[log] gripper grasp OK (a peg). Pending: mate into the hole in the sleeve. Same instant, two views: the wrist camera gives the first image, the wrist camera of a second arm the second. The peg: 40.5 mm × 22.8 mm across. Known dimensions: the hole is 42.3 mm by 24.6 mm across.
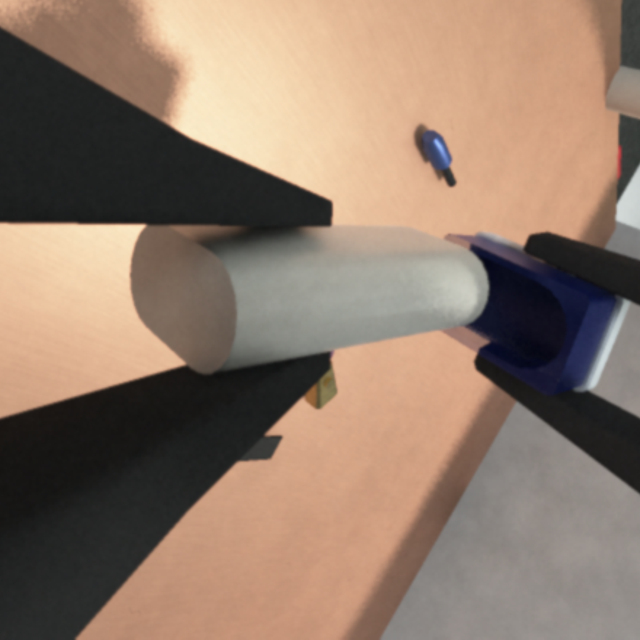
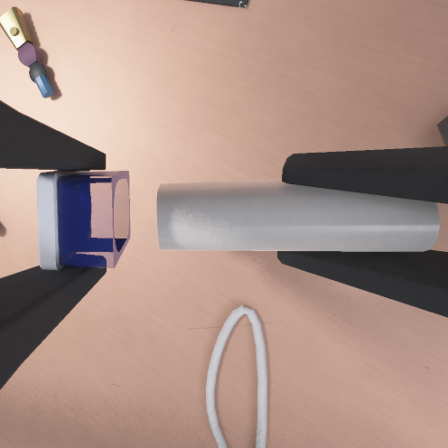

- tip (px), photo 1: (425, 273)
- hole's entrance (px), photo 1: (494, 308)
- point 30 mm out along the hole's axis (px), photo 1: (431, 313)
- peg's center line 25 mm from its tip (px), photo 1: (368, 278)
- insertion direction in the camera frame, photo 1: [0.74, 0.08, 0.67]
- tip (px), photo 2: (160, 214)
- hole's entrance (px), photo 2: (122, 212)
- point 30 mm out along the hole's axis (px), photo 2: (208, 212)
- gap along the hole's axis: 13 mm
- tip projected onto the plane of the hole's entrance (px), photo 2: (128, 214)
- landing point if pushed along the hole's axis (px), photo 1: (452, 273)
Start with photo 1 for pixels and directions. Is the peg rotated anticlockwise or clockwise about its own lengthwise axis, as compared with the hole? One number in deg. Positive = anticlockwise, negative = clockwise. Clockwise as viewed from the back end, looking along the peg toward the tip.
4
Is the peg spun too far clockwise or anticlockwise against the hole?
anticlockwise
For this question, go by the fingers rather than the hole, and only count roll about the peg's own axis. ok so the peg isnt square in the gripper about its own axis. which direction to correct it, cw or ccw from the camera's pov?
ccw
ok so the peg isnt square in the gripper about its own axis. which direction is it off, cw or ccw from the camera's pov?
cw
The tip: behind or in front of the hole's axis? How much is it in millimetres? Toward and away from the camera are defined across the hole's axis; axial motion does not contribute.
13 mm behind
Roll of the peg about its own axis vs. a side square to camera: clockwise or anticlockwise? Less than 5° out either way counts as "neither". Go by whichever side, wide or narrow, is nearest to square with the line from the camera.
clockwise
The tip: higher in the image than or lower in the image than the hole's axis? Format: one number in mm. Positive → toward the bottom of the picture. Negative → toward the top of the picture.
-11
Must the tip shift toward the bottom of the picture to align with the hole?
yes
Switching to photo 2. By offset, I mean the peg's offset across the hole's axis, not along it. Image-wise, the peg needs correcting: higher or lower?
Higher
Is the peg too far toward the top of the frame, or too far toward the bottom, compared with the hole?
Too far toward the bottom
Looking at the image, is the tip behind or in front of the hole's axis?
behind
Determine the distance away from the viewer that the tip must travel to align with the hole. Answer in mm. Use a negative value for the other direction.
-17
